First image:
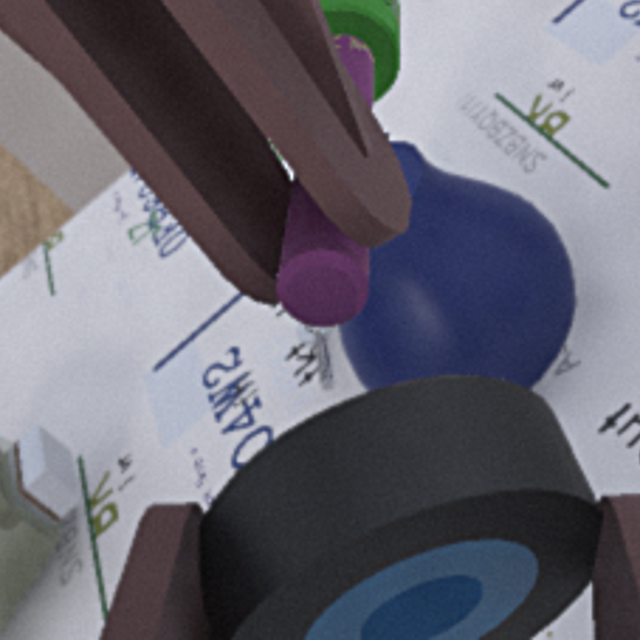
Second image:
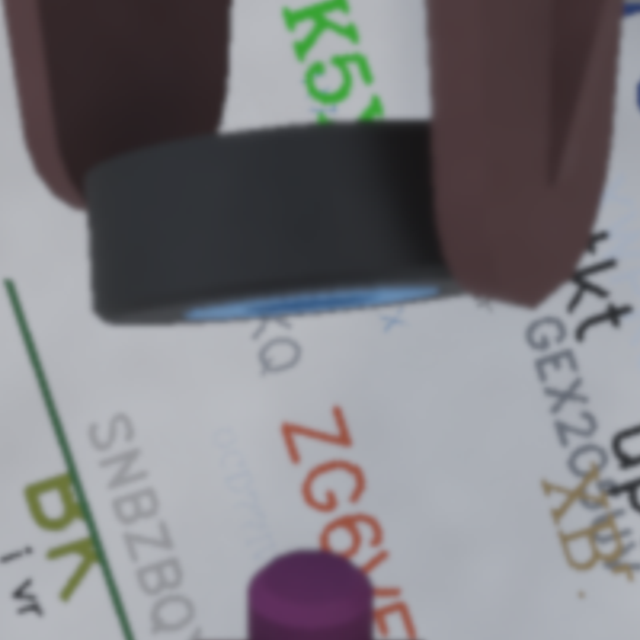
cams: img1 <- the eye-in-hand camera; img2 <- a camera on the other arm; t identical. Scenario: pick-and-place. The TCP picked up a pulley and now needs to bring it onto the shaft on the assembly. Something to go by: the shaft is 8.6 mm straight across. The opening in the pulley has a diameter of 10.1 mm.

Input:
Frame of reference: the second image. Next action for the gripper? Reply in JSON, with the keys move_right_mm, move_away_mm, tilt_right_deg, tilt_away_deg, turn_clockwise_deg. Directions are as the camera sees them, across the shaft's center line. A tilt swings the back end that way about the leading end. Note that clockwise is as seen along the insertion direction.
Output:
{"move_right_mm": -0.1, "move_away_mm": -10.2, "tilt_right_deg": 5, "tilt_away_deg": -25, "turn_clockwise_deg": 0}
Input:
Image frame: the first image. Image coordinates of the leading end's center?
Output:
(381, 490)
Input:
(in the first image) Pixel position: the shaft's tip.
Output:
(321, 295)
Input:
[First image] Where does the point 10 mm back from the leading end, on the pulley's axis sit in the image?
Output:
(421, 608)
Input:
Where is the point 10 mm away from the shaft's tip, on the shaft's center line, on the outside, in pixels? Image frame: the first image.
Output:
(315, 365)
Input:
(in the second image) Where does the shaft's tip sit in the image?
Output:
(310, 575)
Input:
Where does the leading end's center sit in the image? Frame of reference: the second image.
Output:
(311, 304)
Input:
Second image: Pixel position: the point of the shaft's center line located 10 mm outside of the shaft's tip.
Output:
(310, 435)
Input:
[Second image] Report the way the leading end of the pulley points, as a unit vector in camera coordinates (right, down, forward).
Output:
[0.10, 0.96, -0.27]
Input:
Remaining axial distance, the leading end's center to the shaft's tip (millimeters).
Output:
15 mm
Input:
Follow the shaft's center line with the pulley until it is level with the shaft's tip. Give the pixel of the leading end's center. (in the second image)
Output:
(311, 496)
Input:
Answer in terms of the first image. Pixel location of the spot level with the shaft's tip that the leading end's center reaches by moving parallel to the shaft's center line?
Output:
(382, 372)
